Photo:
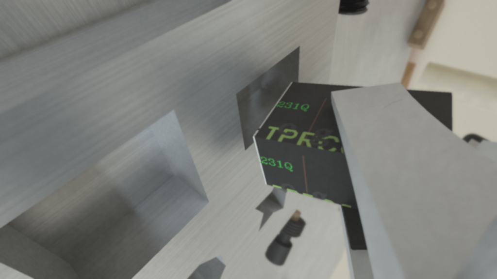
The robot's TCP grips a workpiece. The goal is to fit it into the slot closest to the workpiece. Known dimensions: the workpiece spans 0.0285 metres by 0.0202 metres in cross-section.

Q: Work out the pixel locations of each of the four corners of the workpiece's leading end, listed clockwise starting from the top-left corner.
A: (291, 81), (296, 128), (265, 184), (252, 136)
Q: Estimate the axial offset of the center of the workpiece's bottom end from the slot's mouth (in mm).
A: 6
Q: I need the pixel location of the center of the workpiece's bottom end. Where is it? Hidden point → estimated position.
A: (278, 131)
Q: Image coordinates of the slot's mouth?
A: (272, 98)
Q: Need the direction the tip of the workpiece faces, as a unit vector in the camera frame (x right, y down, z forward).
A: [-0.86, -0.17, 0.48]
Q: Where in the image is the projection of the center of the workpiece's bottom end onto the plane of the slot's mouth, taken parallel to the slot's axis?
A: (264, 124)
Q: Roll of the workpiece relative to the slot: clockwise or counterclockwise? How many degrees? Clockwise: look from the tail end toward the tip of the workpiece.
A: 1 degree clockwise
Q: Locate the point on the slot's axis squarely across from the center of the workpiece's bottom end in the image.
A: (287, 104)
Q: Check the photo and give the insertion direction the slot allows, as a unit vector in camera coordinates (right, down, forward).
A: [-0.76, -0.41, 0.51]
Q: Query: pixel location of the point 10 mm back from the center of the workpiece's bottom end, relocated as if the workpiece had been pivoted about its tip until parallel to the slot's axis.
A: (305, 144)
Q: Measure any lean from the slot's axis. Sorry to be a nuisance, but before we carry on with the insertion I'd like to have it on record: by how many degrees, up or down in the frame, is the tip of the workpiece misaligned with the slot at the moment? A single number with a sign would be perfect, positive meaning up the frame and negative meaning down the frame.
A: -15°
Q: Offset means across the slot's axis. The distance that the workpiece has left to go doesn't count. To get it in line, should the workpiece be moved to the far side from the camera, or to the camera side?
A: To the camera side, 2 mm.
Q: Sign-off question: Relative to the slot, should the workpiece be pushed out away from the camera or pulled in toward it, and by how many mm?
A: In toward the camera, 2 mm
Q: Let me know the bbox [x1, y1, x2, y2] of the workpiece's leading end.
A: [252, 81, 296, 184]
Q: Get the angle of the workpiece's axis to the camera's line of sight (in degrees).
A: 67
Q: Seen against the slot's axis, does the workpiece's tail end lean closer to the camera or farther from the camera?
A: Farther
